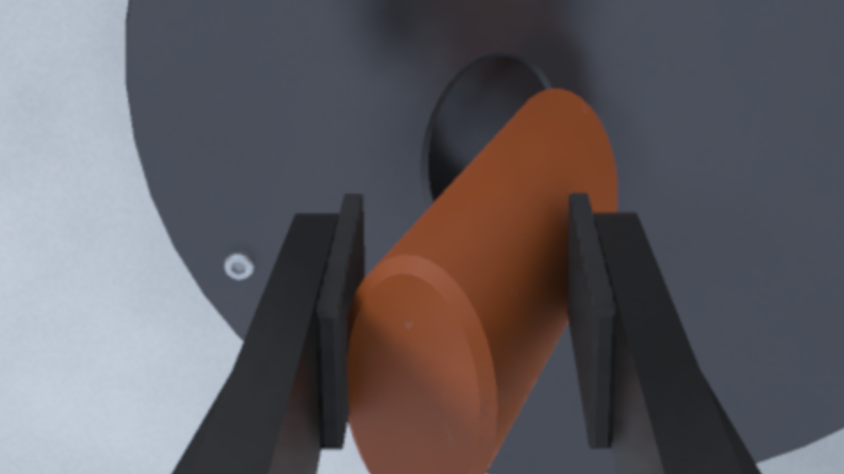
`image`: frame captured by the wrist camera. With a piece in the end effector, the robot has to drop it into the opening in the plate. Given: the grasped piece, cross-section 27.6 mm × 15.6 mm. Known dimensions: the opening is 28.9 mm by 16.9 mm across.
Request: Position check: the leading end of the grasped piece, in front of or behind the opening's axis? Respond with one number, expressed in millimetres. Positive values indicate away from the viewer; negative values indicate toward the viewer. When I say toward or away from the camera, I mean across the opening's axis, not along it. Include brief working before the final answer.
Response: Leading end at (560,187), opening at (490,155)
Gap along the axis ≈ 10.9 mm
Pushed straight in, it lands at (554,147)
Its miss has a component of 2.7 px toward the viewer
Scale that way ≈ 6.52 px/mm
Offset = 2.7 / 6.52 = 0.4 mm
Final answer: -0.4
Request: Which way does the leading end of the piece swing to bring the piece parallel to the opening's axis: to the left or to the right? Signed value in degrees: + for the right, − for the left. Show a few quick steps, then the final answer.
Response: Leading end at (560,187)
30 mm back along its center line: (478,304)
If it were straight, that would be at (581,331)
The difference has a component of 100.1 px to the left
At about 9.65 px/mm, that's 100.1 / 9.65 = 10.4 mm
Its tail end leans asin(10.4 / 30) = 20° that way, so its leading end points to the right
Final answer: -20
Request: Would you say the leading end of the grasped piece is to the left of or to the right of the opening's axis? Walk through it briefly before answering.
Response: Leading end at (560,187), opening at (490,155)
Gap along the axis ≈ 10.9 mm
Pushed straight in, it lands at (554,147)
Its miss has a component of 64.8 px to the right
Scale that way ≈ 7.31 px/mm
Offset = 64.8 / 7.31 = 8.9 mm
Final answer: Right
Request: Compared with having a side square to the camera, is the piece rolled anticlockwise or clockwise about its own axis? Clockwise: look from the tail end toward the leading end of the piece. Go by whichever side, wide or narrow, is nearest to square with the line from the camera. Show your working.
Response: Across its leading end, its midline runs from (511,179) to (610,195)
Square to the camera, that would run from (518,157) to (602,217)
So it's rolled about 30° anticlockwise
Final answer: Anticlockwise
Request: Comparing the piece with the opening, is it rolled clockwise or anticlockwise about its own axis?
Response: Anticlockwise
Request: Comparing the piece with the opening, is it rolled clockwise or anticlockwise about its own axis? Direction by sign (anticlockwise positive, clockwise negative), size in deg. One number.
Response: 10
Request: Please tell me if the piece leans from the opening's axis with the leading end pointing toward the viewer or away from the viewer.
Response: Away
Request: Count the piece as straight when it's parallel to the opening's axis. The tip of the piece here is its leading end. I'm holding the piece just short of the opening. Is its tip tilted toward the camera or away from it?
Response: Away from the camera.
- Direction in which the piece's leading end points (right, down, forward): [0.35, -0.26, 0.90]
